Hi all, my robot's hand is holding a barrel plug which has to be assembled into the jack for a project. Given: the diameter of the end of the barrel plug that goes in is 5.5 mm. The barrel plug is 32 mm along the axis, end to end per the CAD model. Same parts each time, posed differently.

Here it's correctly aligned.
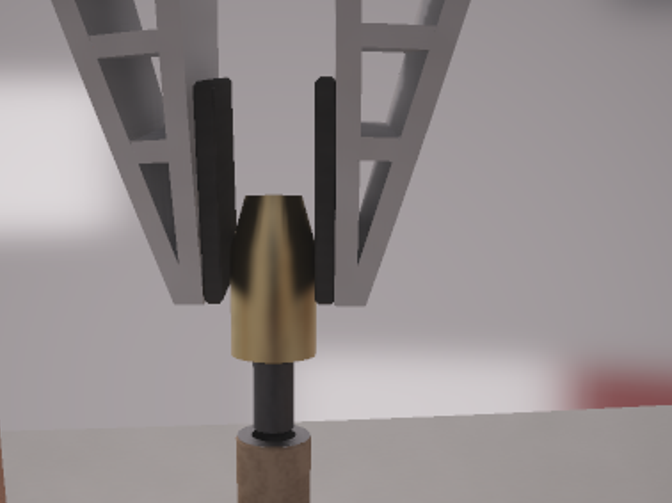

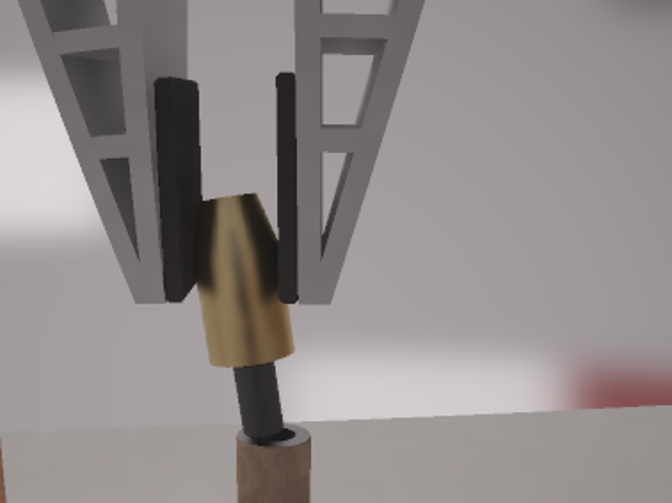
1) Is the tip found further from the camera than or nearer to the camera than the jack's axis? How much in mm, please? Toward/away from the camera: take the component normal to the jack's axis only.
1.5 mm nearer

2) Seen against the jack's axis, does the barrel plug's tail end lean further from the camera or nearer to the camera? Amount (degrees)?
0°
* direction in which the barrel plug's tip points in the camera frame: [0.14, 0.95, 0.27]

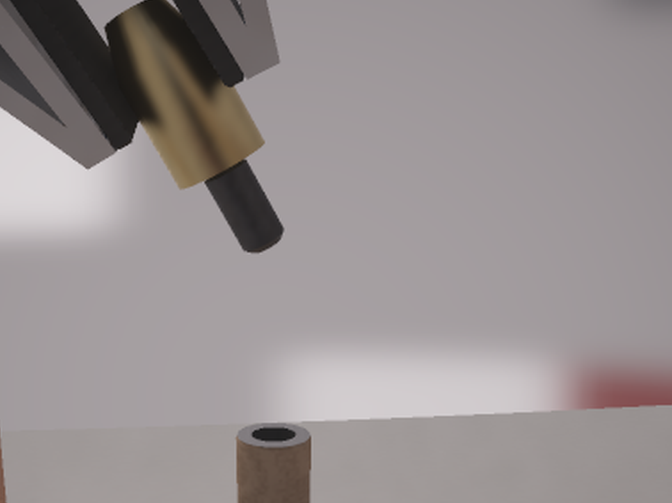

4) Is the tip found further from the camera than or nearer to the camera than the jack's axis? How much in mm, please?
6.2 mm nearer

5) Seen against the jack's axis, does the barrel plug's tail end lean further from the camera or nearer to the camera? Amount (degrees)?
14° nearer
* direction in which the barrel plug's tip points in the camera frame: [0.46, 0.77, 0.44]

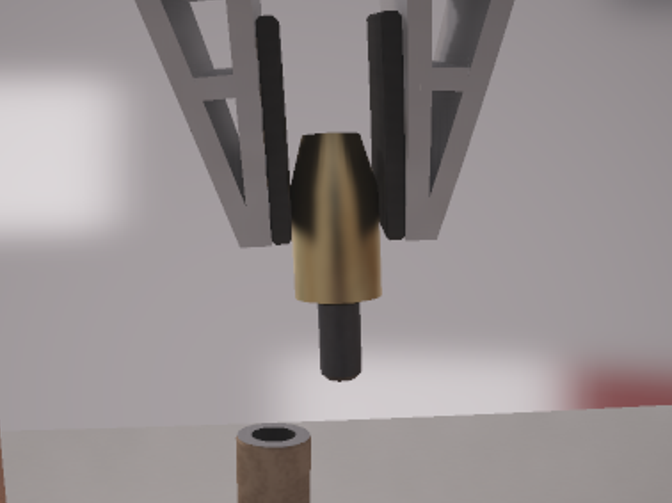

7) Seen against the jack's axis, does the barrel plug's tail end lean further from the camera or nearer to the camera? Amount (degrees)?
2° nearer
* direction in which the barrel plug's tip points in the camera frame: [0.06, 0.95, 0.31]

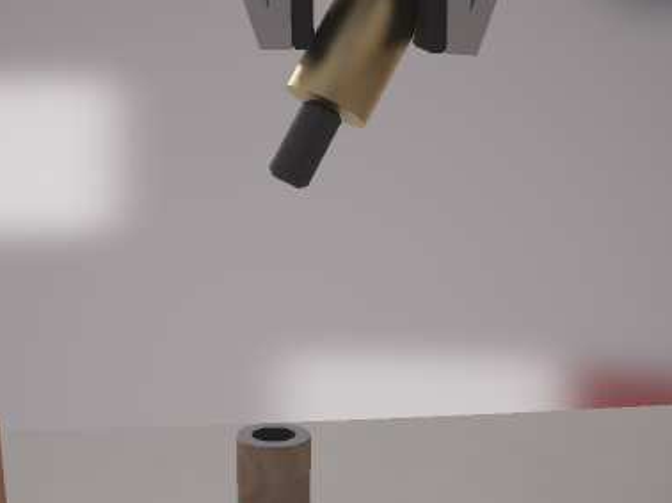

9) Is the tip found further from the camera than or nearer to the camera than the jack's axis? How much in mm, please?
0.8 mm nearer
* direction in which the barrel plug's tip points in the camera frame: [-0.45, 0.86, 0.25]

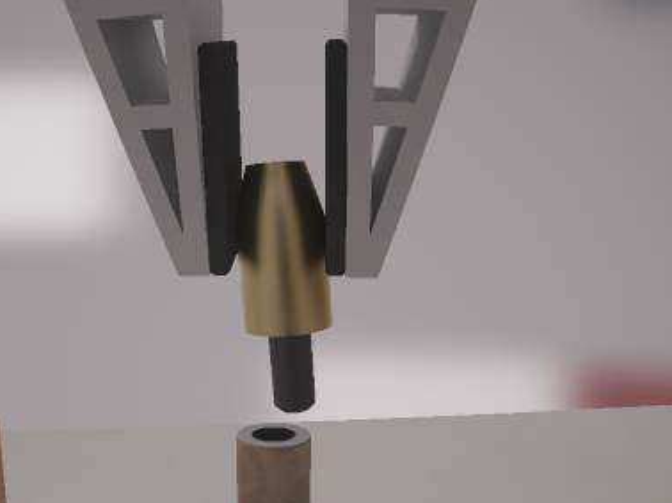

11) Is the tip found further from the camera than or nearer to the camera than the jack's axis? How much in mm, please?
2.1 mm nearer

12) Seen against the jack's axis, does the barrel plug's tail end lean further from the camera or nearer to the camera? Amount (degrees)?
2° nearer
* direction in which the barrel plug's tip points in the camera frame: [0.08, 0.95, 0.30]

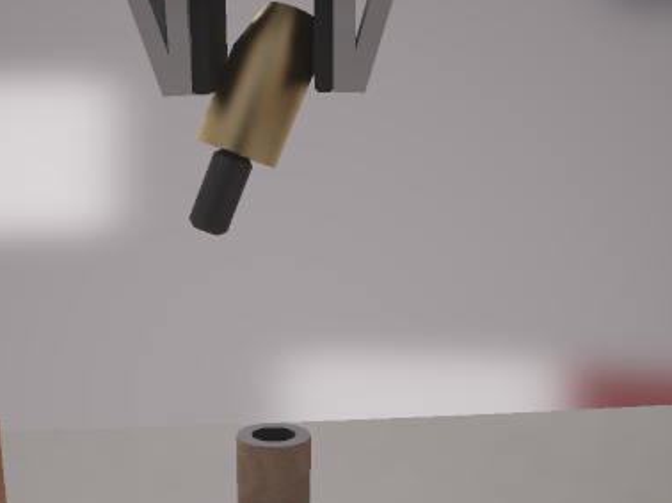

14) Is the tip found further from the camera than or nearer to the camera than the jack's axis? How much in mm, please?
3.7 mm further

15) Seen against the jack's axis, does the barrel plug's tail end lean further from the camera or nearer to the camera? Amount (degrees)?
4° nearer
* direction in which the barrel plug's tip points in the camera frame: [-0.36, 0.88, 0.29]

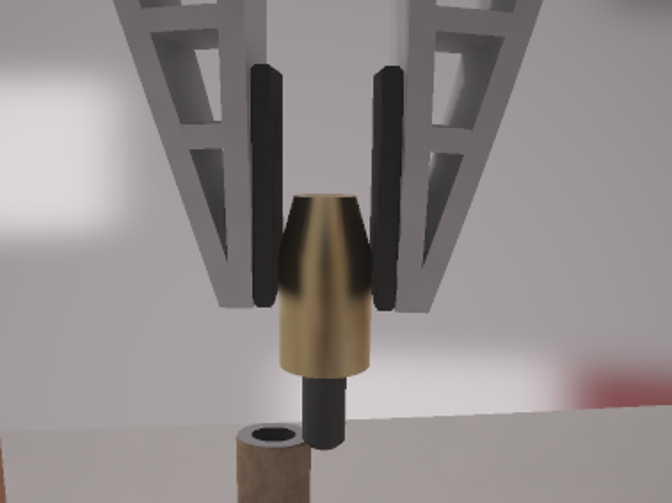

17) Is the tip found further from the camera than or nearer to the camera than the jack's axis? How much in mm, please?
4.4 mm nearer

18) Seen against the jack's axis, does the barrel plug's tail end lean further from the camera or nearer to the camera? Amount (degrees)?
5° nearer
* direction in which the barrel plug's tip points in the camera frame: [0.02, 0.93, 0.36]
